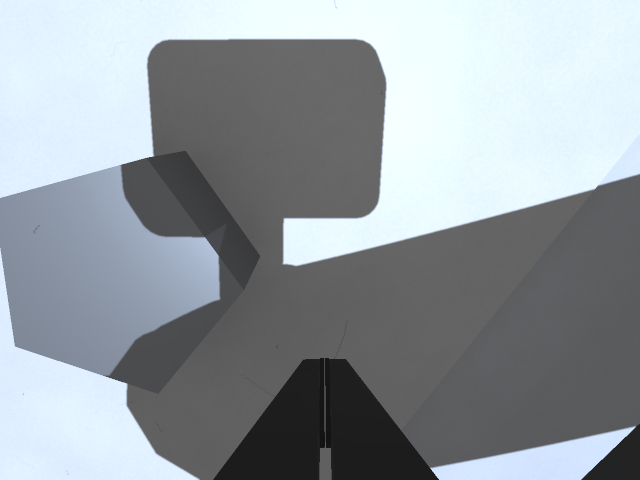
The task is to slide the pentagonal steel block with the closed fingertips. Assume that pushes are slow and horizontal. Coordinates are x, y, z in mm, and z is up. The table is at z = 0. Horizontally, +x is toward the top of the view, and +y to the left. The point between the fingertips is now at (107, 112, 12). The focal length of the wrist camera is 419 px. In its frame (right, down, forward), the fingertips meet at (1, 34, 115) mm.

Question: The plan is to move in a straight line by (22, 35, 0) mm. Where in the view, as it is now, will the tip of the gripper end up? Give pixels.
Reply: (190, 289)

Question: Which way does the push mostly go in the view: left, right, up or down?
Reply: left

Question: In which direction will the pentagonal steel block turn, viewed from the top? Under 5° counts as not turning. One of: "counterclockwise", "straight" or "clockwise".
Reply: straight
